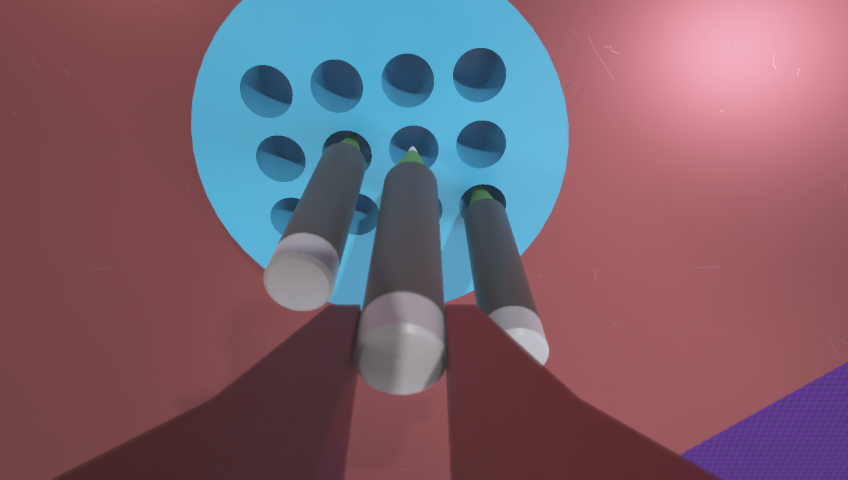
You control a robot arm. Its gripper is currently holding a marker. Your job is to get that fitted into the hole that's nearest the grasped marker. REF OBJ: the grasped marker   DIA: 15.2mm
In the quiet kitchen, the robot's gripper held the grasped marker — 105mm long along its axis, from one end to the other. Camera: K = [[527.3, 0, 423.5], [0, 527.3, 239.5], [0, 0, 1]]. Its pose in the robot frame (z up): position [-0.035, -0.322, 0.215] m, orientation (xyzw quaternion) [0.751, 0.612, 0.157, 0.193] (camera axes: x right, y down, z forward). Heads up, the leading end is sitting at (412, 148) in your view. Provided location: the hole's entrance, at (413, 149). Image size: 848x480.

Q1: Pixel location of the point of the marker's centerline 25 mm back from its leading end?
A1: (411, 176)

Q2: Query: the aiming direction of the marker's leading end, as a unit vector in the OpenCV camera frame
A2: [0.00, -0.48, 0.88]

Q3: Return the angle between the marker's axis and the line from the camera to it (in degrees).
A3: 19

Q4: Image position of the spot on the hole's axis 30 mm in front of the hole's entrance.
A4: (412, 182)

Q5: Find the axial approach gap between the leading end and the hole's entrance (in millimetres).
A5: 6.7

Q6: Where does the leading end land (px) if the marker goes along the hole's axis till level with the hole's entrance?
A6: (413, 142)

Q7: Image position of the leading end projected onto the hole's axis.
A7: (413, 156)

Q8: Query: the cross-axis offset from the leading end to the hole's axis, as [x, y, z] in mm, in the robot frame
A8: [2.7, -0.4, 0.0]

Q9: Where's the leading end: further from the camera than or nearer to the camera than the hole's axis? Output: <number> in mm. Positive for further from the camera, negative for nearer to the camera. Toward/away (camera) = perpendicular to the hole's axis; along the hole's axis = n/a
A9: -2.7

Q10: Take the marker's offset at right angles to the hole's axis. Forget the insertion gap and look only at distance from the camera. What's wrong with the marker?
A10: Too close to the camera.

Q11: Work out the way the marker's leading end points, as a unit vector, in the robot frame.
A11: [0.00, 0.00, -1.00]

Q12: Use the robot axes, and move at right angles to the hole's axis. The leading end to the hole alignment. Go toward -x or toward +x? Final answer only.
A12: +x
